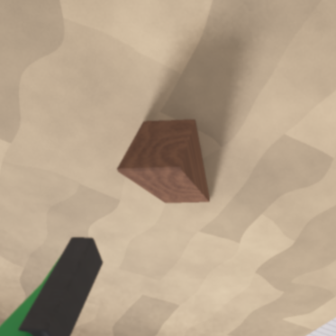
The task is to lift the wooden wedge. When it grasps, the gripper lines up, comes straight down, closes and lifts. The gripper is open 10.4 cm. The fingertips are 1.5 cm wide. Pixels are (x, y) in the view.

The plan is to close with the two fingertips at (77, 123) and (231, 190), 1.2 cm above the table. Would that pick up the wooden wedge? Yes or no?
Yes
